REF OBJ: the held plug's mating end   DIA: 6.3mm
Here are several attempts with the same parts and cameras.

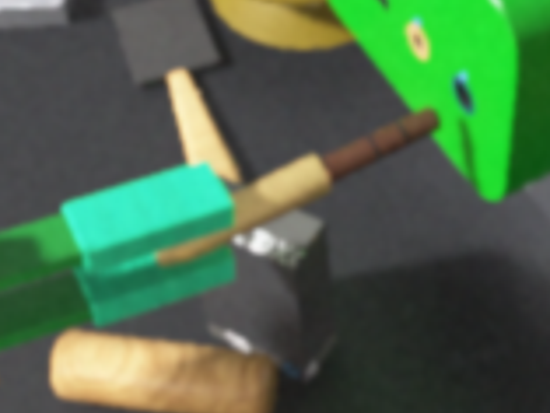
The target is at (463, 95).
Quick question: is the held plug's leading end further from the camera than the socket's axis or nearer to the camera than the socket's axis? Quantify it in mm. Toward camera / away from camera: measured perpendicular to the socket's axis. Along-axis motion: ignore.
Further, 4 mm

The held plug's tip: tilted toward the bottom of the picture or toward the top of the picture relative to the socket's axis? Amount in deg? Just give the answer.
Up, 3°

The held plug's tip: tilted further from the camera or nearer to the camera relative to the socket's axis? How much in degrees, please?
Nearer, 5°

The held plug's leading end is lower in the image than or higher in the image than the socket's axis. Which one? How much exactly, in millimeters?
Lower, 2 mm

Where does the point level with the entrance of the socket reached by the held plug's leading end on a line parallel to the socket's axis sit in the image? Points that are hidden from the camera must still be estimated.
(460, 106)

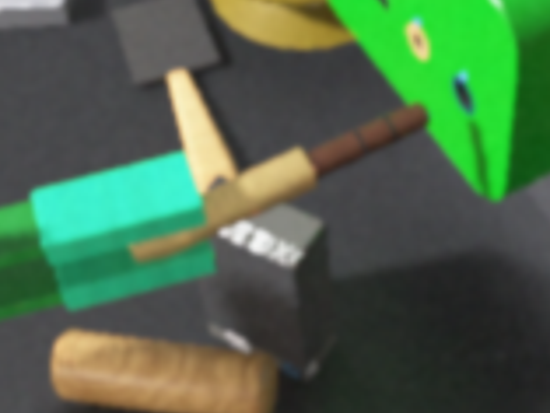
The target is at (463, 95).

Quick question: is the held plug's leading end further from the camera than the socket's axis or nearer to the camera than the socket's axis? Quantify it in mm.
Nearer, 3 mm

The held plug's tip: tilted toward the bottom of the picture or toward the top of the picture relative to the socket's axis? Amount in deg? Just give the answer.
Up, 2°

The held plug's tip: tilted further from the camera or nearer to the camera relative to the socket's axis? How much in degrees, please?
Nearer, 3°

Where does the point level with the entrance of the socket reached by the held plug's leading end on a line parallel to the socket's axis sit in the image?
(468, 93)

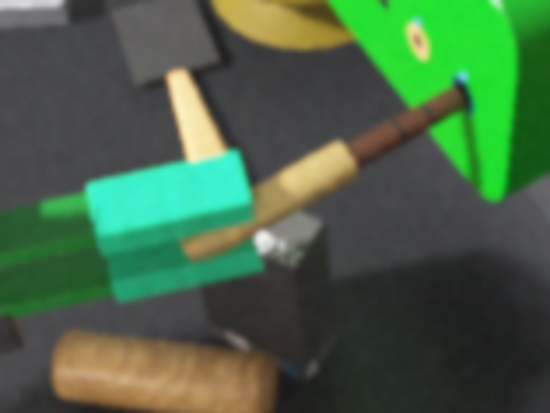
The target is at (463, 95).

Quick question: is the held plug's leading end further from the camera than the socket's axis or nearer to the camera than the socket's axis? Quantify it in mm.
0 mm

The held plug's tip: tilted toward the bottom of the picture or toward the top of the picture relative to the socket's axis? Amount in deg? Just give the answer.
Up, 6°

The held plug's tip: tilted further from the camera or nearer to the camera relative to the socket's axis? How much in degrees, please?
Nearer, 8°

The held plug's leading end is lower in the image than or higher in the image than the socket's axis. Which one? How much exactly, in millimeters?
0 mm

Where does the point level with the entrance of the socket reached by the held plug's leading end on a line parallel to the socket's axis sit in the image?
(463, 94)

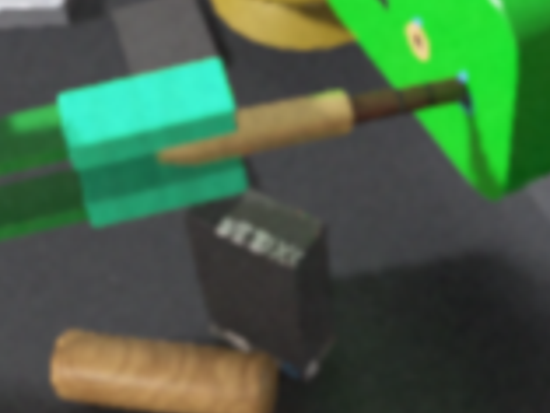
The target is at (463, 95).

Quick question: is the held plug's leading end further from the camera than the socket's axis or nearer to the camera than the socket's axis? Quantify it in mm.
Nearer, 2 mm

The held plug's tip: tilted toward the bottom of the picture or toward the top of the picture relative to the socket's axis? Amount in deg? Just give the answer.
Down, 10°

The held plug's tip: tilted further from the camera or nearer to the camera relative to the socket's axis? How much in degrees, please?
Further, 8°

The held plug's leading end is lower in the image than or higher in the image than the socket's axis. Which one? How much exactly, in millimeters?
Higher, 2 mm

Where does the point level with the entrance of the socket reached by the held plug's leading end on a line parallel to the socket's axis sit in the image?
(464, 87)

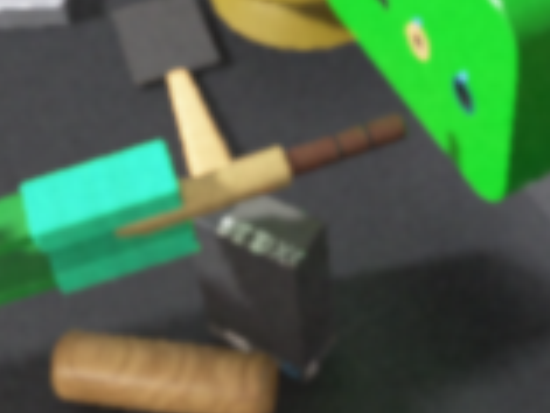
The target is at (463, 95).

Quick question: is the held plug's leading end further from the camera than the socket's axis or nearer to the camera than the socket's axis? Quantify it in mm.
Further, 12 mm

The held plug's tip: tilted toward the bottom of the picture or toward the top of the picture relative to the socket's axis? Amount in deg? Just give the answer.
Down, 4°

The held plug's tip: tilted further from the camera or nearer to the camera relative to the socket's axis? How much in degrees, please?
Nearer, 6°

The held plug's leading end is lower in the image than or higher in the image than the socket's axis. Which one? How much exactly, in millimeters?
Lower, 1 mm

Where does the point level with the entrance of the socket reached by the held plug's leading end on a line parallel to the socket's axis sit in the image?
(446, 106)

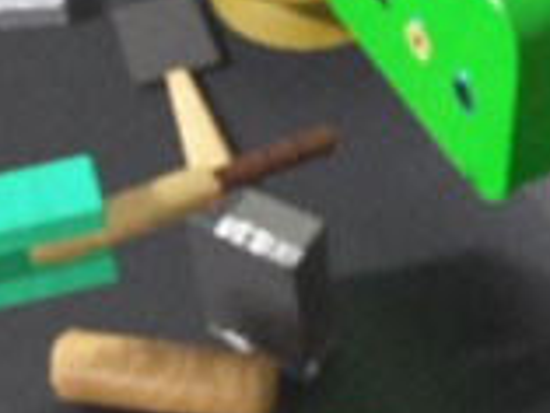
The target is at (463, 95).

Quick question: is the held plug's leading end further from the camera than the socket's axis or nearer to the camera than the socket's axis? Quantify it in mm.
Further, 3 mm

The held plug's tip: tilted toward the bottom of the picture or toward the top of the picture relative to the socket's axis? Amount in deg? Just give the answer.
Down, 2°

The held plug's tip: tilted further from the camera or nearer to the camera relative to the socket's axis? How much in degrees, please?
Further, 3°

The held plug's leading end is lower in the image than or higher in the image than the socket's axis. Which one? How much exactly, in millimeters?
Higher, 3 mm

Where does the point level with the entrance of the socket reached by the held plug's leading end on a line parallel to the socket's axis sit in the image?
(453, 86)

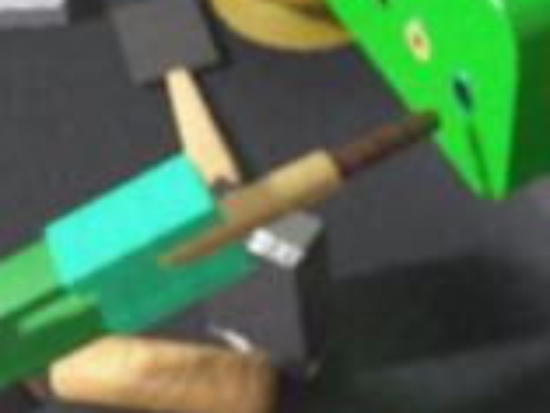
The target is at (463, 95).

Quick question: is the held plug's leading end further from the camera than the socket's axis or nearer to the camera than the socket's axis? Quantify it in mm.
Further, 1 mm

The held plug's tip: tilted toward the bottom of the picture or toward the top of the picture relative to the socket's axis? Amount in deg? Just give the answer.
Up, 3°

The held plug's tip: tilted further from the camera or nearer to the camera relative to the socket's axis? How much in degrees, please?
Further, 8°

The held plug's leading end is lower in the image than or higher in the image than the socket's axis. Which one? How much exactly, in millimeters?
Lower, 2 mm

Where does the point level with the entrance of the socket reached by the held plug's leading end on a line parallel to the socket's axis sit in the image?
(466, 104)

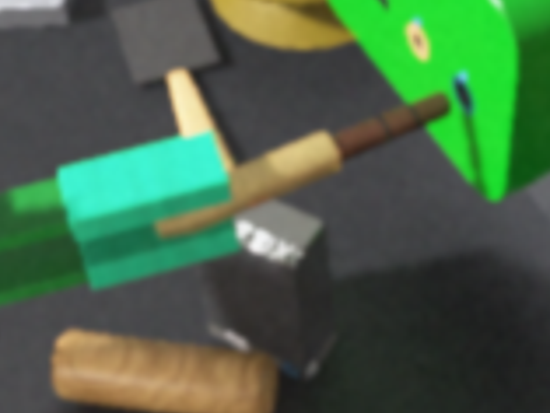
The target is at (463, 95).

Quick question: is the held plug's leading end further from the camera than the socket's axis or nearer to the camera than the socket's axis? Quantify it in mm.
0 mm

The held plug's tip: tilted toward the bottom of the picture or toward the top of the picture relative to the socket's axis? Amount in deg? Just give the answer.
0°

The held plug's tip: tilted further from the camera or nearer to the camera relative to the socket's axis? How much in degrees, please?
0°

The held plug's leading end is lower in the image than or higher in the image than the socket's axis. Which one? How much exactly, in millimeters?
0 mm

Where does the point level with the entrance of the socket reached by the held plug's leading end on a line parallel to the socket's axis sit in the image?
(463, 95)
